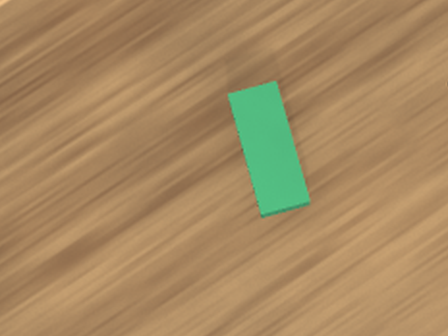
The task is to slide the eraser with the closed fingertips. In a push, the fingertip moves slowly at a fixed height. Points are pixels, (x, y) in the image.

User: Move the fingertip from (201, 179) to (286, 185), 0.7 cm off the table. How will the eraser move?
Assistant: It slides, and turns counterclockwise by about 40° (seen from above).

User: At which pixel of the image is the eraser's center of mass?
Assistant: (268, 150)

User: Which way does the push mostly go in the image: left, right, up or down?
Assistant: right
